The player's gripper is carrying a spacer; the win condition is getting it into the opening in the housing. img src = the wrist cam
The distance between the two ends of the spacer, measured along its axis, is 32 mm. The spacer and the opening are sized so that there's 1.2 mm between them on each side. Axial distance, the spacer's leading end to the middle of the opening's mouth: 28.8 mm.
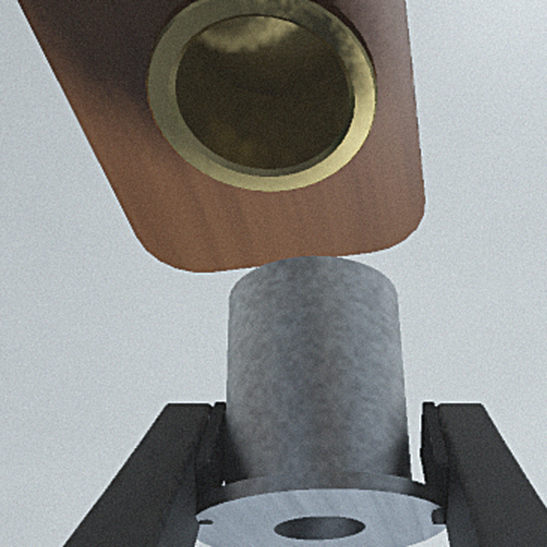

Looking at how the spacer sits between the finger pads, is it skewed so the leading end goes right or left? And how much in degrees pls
Left, 2°
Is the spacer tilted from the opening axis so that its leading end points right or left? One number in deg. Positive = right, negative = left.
-3
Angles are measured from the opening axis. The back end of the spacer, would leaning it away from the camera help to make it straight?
No
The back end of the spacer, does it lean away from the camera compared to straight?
Yes
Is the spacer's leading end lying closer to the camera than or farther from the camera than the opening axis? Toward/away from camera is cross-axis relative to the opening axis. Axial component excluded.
Farther
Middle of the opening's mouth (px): (262, 102)
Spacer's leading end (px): (313, 303)
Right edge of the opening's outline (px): (348, 110)
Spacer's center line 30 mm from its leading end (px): (319, 510)
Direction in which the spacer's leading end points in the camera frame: [-0.04, -0.90, 0.43]
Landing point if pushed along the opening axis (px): (317, 171)
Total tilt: 12°
